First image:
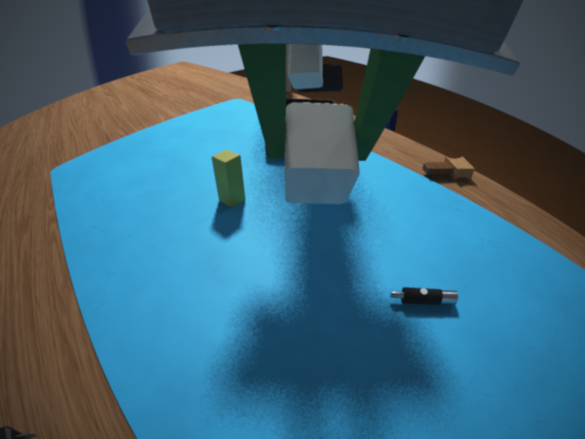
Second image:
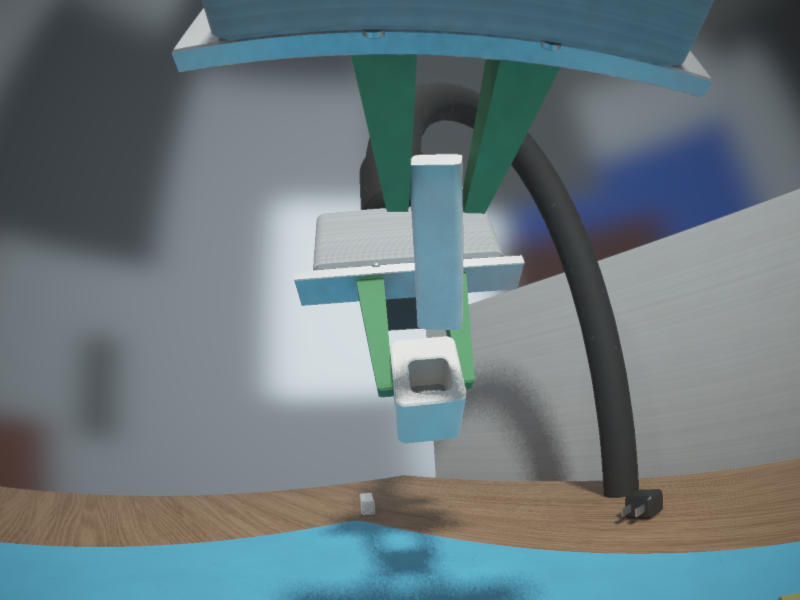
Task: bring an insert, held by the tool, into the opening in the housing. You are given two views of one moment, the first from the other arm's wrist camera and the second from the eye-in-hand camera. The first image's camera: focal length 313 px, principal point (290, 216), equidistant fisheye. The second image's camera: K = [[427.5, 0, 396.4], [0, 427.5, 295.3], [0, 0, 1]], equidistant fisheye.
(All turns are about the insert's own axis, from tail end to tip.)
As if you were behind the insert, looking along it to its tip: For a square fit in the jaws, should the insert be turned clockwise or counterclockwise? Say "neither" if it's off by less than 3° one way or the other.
Counterclockwise
